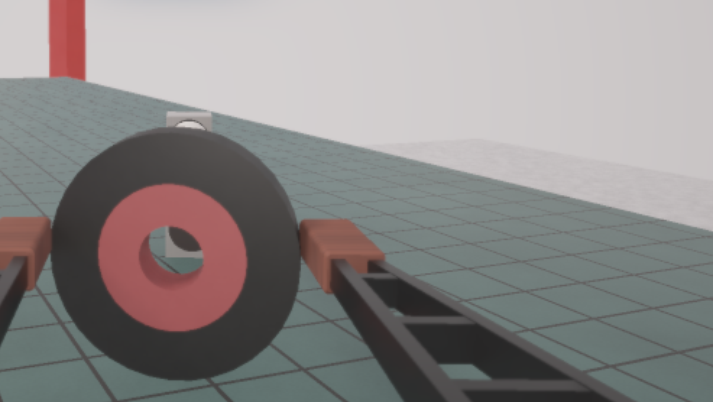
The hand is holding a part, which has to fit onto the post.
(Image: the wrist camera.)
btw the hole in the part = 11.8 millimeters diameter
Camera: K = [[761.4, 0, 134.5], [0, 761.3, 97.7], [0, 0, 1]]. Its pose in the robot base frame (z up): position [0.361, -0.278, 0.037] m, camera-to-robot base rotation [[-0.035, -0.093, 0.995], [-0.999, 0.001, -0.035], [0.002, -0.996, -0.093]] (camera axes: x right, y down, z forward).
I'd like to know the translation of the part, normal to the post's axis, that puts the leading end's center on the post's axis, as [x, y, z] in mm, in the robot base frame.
[-0.3, -2.5, 0.0]
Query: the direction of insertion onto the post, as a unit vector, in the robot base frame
[0.99, -0.10, 0.00]
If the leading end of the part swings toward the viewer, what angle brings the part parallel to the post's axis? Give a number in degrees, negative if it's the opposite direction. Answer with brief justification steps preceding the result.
Leading end at (179, 243)
10 mm back along its center line: (170, 259)
If it were straight, that would be at (178, 259)
The difference has a component of 0.1 px away from the viewer
At about 5.46 px/mm, that's 0.1 / 5.46 = 0.0 mm
Its rear end leans asin(0.0 / 10) = 0° that way
Final answer: 0
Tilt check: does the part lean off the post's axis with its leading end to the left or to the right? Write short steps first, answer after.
Leading end at (179, 243)
10 mm back along its center line: (170, 259)
If it were straight, that would be at (178, 259)
The difference has a component of 8.5 px to the left
At about 5.6 px/mm, that's 8.5 / 5.6 = 1.5 mm
Its rear end leans asin(1.5 / 10) = 9° that way, so its leading end points to the right
Final answer: right
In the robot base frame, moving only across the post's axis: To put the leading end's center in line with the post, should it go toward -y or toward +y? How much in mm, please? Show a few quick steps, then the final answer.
Move to the right ≈ 2.5 mm, along [-0.10, -0.99, 0.01]
Move away from the viewer ≈ 0.1 mm, along [0.00, -0.01, -1.00]
y: 2.5 × -0.99 + 0.1 × -0.01 = -2.5 mm
Final answer: -y, 2.5 mm
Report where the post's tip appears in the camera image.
(192, 228)
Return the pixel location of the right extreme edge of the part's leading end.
(300, 250)
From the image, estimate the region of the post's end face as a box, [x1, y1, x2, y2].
[168, 205, 215, 251]
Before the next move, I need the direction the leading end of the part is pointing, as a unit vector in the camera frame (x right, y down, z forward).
[0.22, -0.09, 0.97]
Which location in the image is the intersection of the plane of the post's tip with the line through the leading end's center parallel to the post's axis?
(179, 228)
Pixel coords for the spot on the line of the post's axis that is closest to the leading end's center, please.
(192, 244)
